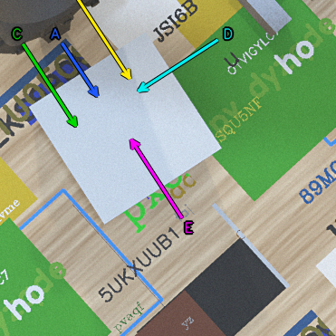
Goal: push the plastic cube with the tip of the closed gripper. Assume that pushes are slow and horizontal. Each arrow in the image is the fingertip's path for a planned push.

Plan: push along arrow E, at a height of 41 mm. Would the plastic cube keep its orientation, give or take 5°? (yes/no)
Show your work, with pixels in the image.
The push goes from (181, 217) to (131, 140).
In the image, it goes mostly up.
The center of mass is at (123, 131).
The push's line passes through the center of mass.
Pushing up, through the center of mass, slides it with almost no turn.
Answer: yes
